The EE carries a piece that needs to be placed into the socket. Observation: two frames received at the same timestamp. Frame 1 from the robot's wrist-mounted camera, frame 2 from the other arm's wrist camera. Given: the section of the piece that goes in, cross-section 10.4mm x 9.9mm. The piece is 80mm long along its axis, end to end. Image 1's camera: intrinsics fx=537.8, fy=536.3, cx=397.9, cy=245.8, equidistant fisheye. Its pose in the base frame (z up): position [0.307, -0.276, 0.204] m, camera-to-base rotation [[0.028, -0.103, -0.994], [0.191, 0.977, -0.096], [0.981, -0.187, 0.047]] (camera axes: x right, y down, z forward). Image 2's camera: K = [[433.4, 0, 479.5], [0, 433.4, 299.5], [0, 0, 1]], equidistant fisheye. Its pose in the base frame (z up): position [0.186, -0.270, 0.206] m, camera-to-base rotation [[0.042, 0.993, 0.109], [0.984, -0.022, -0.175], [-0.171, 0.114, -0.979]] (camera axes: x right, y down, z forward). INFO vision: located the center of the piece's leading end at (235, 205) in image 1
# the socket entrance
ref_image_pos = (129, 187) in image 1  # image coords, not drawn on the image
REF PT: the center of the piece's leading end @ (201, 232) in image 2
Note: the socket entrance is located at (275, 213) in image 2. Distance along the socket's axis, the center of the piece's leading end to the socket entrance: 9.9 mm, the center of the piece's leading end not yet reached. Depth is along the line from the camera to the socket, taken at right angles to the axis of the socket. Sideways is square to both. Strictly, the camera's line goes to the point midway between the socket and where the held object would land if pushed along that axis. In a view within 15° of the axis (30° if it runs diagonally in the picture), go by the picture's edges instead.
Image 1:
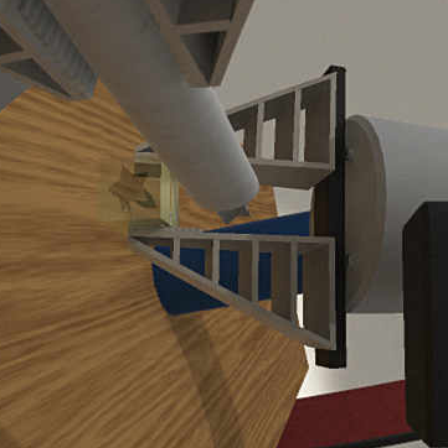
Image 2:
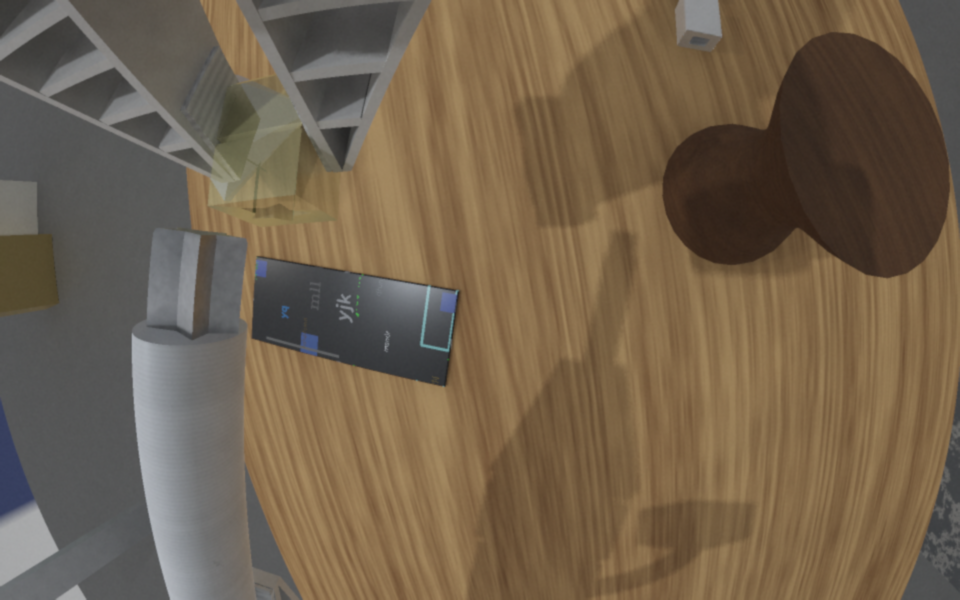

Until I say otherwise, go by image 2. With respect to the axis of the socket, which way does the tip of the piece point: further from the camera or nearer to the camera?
Nearer

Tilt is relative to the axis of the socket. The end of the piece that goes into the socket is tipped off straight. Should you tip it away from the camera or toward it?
away

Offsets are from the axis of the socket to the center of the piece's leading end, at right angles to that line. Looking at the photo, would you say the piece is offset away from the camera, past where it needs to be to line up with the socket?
No

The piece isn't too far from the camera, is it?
No, it isn't.

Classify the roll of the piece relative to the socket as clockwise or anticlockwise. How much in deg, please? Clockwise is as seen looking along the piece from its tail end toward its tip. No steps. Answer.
Clockwise, 4°

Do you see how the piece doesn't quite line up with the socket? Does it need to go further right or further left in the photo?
It needs to go further right.

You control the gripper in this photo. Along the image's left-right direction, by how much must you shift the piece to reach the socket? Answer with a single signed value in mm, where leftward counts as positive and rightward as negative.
-10.1 mm

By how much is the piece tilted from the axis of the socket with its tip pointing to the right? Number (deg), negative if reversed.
5

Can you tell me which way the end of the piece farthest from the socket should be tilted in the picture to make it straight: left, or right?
Right

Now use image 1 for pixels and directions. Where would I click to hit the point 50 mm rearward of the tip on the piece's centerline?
(160, 86)

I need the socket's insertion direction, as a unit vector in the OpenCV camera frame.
[-0.18, 0.13, 0.97]

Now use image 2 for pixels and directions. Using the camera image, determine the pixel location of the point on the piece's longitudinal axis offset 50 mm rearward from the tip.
(213, 589)

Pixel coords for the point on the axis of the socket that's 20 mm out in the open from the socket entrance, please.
(272, 326)

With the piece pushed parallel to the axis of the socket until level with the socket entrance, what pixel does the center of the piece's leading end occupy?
(211, 144)

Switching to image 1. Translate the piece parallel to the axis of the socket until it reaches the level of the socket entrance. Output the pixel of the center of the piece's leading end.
(239, 213)

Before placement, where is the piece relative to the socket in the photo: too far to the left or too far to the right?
It's too far to the right.

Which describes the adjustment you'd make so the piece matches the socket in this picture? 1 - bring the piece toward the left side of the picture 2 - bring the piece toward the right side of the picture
1

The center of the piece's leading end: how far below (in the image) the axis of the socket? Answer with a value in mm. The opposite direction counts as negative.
6.4

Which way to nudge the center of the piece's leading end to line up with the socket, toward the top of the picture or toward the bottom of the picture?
Up
